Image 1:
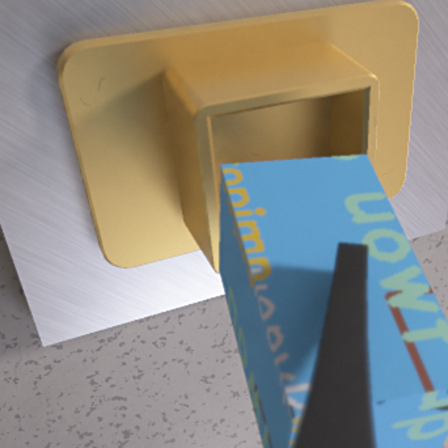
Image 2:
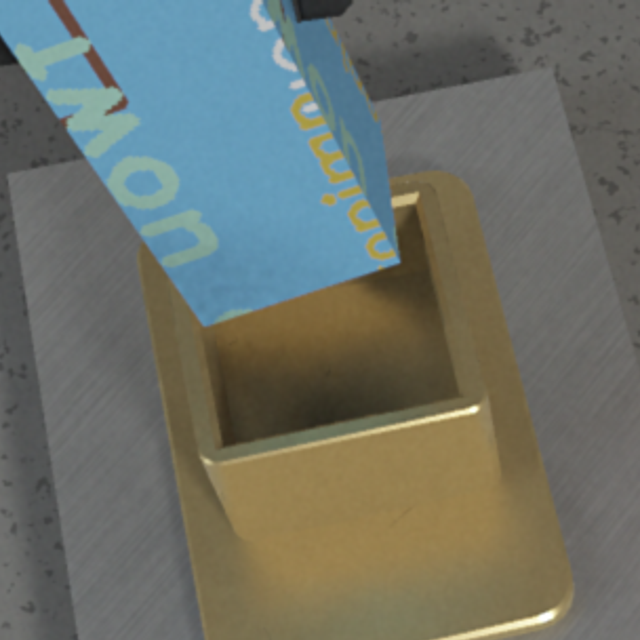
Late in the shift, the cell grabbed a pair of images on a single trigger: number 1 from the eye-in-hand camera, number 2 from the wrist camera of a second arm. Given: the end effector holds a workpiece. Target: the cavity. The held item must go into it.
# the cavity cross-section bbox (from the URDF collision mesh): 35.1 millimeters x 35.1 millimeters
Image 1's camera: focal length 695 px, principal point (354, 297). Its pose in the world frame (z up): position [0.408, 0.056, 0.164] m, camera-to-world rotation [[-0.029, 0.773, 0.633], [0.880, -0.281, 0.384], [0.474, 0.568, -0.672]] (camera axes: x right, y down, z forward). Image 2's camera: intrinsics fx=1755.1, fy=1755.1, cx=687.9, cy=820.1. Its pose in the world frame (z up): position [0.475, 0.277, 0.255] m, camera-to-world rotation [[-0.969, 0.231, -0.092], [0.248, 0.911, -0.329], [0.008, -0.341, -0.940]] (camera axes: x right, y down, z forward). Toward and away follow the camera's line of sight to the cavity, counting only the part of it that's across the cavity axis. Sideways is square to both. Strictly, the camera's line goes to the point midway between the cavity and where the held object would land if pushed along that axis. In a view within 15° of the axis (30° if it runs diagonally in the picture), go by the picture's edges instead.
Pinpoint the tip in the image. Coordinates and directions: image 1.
(289, 213)
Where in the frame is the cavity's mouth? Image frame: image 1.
(294, 179)
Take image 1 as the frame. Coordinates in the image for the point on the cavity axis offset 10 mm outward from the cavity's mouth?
(314, 200)
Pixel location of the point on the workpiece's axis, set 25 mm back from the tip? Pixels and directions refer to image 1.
(321, 305)
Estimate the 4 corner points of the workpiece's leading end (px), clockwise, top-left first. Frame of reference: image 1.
(220, 163), (366, 153), (344, 254), (218, 268)
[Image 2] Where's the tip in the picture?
(294, 222)
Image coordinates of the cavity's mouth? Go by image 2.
(320, 317)
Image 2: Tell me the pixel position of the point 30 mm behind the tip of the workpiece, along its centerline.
(192, 48)
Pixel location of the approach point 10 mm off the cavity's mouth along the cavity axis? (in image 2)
(307, 274)
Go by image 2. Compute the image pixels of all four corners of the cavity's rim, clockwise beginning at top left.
(183, 245), (414, 198), (462, 391), (221, 442)
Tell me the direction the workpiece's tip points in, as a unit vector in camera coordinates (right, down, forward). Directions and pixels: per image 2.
[0.24, 0.44, 0.87]
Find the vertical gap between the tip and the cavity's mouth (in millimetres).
12.5 mm
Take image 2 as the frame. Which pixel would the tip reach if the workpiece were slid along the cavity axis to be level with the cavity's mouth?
(311, 278)
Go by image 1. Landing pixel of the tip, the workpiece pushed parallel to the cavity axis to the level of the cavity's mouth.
(265, 186)
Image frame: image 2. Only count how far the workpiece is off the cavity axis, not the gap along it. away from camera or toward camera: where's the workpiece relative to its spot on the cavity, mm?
away from camera, 7.0 mm
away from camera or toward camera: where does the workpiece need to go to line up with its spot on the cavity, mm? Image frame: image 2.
toward camera, 7.0 mm
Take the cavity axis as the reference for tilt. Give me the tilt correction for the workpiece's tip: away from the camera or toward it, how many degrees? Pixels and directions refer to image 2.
Away from the camera, 11.0°
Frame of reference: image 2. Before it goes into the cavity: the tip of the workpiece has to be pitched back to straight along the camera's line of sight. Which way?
Away from the lens
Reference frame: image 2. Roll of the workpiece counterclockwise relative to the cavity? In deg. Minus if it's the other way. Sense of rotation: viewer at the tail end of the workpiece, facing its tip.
-3.1
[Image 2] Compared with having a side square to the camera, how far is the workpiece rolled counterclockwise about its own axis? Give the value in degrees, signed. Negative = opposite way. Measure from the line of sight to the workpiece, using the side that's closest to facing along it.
-17.0
